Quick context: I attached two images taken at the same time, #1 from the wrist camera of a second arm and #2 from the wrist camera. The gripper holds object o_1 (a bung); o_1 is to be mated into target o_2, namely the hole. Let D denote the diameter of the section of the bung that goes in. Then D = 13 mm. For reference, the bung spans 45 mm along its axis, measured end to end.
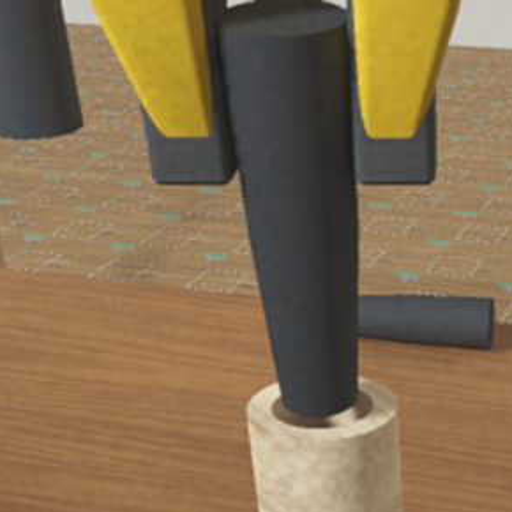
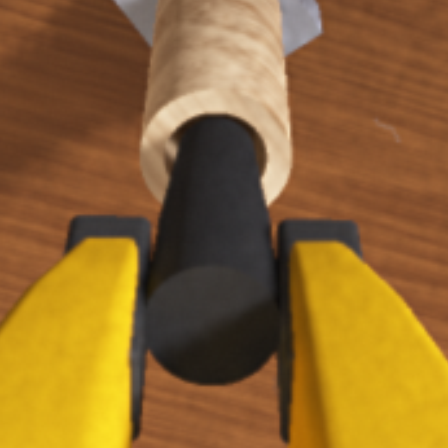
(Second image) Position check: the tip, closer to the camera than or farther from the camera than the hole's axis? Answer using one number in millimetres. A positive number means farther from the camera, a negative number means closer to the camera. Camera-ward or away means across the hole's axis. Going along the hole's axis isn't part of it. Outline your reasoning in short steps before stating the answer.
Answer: The second image: tip at x=216, y=153, hole at x=215, y=158
The first image: tip at x=319, y=397, hole at x=322, y=405
Let g be the gap along the axis, d the offset away from the second image's camera, and s the offset to the right in the second image
s ≈ 0.0 mm
In the second image it looks -0.7 mm out along the axis: 0.48 g + 0.88 d = -0.7
In the first image it looks 1.1 mm out along the axis: 0.91 g + 0.42 d + 0.05 s = 1.1
Solving: g = 2.1 mm, d = -1.9 mm
So: -1.9

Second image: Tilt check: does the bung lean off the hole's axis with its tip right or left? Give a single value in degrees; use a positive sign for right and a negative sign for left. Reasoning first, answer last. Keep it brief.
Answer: Tip at x=216, y=153
30 mm back along its center line: x=213, y=258
If it were straight, that would be at x=213, y=283
The difference has a component of 0.7 px left
At about 9.09 px/mm, that's 0.7 / 9.09 = 0.1 mm
Its rear end leans asin(0.1 / 30) = 0° that way
So: 0

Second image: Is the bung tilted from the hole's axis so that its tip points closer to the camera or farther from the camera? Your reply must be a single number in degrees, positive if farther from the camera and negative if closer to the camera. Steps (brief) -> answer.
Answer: Tip at x=216, y=153
30 mm back along its center line: x=213, y=258
If it were straight, that would be at x=213, y=283
The difference has a component of 24.4 px closer to the camera
At about 7.57 px/mm, that's 24.4 / 7.57 = 3.2 mm
Its rear end leans asin(3.2 / 30) = 6° that way, so its tip points farther from the camera
So: 6
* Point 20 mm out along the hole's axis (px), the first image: x=310, y=255
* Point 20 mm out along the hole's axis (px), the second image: x=214, y=239
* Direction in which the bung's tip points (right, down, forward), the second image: [0.01, -0.45, 0.89]
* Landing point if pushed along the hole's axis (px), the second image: x=216, y=146
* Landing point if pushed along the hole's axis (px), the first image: x=321, y=412
